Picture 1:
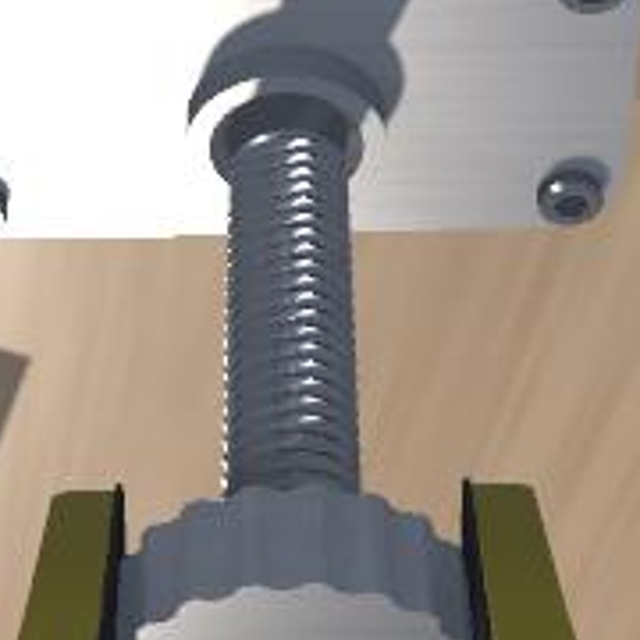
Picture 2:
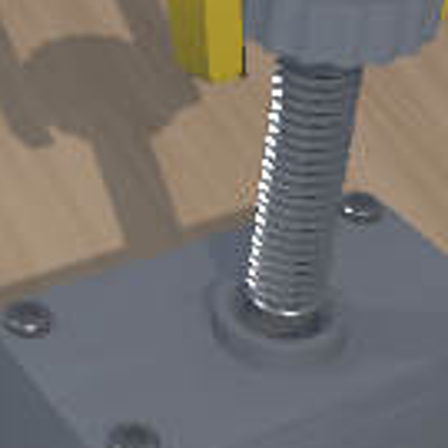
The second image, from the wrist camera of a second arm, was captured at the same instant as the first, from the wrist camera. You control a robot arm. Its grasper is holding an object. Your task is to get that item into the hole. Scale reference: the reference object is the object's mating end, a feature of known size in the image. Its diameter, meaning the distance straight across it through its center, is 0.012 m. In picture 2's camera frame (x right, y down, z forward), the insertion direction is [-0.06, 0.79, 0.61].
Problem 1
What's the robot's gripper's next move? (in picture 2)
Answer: It's lined up and straight, so guide it straight in.
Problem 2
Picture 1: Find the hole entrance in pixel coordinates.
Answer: (286, 148)
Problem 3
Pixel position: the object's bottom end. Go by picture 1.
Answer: (288, 168)
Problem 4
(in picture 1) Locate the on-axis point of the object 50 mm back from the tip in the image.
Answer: (293, 620)
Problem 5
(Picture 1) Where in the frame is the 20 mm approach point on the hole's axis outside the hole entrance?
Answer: (289, 304)
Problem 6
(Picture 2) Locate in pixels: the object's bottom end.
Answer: (285, 292)
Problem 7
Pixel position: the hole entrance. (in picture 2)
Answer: (281, 306)
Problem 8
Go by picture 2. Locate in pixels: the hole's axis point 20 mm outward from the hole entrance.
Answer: (298, 196)
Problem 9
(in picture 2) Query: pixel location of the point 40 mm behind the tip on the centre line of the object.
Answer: (320, 58)
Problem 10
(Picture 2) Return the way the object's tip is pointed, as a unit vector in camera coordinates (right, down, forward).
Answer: [-0.06, 0.79, 0.61]
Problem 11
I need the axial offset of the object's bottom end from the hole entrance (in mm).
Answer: 3 mm
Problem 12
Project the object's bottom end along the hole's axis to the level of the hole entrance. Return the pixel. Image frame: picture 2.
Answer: (283, 306)
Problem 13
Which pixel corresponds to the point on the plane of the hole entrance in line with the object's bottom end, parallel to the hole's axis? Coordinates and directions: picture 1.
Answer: (288, 149)
